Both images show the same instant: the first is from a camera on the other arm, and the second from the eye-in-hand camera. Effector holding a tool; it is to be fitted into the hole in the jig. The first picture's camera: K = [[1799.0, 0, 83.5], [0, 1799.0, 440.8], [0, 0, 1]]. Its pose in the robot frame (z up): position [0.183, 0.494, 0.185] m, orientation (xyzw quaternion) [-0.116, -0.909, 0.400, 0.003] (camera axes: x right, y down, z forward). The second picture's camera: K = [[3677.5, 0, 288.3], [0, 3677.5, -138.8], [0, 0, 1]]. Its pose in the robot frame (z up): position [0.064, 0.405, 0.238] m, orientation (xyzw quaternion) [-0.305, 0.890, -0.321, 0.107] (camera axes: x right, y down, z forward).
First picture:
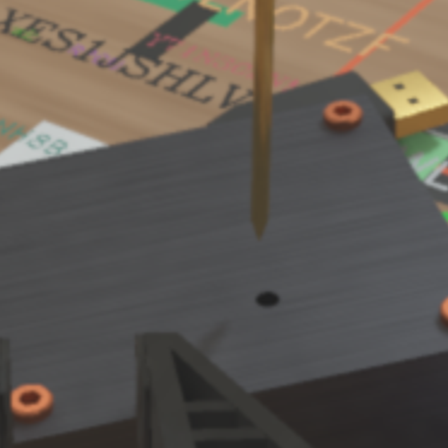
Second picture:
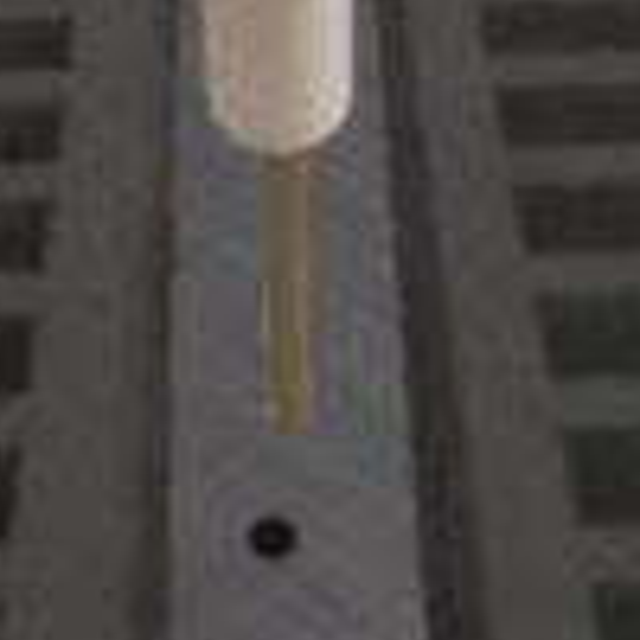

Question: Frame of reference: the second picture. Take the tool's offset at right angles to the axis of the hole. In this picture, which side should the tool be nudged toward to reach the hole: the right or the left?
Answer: It should be nudged toward the left.
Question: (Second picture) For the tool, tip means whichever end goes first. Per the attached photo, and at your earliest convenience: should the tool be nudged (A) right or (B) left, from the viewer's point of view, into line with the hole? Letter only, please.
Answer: B
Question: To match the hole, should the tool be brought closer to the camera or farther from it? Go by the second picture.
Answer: Closer
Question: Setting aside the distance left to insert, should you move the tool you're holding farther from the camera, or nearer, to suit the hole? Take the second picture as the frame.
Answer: Nearer
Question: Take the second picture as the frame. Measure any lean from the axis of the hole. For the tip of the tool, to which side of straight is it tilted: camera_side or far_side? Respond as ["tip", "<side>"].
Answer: ["tip", "far_side"]
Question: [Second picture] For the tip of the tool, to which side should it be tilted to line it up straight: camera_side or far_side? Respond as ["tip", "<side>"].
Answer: ["tip", "camera_side"]
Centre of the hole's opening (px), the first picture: (267, 299)
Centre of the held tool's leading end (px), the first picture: (259, 239)
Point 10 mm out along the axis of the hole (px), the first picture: (266, 237)
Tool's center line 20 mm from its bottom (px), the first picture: (262, 111)
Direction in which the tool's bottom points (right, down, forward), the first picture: [0.05, 0.69, 0.72]
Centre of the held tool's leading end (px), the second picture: (290, 442)
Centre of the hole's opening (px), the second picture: (272, 537)
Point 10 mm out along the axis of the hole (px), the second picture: (272, 454)
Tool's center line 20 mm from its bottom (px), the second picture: (285, 277)
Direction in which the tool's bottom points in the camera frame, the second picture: [0.02, 0.59, 0.81]
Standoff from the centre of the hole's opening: 8 mm
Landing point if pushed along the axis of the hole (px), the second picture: (290, 510)
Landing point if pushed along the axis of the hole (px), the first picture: (260, 290)
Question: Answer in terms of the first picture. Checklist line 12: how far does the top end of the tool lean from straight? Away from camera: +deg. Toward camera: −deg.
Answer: -3°
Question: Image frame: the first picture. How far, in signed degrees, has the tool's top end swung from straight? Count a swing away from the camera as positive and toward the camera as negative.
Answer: -3°
